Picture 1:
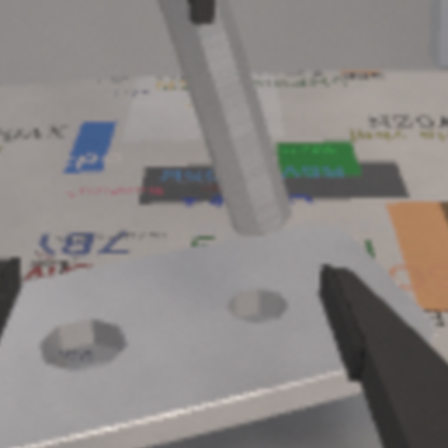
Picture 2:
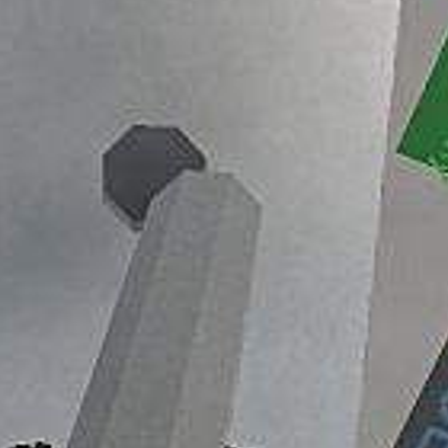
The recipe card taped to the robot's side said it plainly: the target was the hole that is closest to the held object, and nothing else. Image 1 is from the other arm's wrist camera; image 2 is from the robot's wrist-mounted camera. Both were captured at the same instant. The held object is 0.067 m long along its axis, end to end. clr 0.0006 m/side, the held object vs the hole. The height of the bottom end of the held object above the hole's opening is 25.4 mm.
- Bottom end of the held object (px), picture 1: (262, 222)
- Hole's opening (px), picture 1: (257, 305)
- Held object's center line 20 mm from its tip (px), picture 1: (237, 138)
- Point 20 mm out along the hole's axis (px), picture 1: (256, 231)
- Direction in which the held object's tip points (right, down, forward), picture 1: [0.31, 0.82, 0.48]
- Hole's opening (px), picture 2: (153, 179)
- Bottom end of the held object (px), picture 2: (206, 223)
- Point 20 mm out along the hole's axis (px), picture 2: (154, 206)
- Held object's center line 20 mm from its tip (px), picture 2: (186, 301)
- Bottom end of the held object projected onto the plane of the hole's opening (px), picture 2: (198, 186)
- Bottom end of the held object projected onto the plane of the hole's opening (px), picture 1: (264, 319)
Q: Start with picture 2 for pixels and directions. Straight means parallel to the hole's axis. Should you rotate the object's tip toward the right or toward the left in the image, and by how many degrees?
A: Toward the left, 8°
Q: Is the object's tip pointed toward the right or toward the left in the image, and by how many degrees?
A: Toward the right, 8°
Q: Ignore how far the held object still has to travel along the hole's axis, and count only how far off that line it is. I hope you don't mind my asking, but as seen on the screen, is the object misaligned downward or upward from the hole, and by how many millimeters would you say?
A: Downward, 0.9 mm
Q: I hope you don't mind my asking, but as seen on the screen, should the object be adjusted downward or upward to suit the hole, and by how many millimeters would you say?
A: Upward, 0.9 mm
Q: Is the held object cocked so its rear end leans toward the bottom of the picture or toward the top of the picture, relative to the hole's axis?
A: Down
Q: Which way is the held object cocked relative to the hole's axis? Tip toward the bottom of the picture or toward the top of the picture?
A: Up
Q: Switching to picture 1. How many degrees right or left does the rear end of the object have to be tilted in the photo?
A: 14° right.
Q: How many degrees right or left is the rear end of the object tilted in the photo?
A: 14° left.
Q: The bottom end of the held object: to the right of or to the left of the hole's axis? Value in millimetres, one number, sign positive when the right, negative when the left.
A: 1.4
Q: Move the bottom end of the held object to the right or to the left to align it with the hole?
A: Left
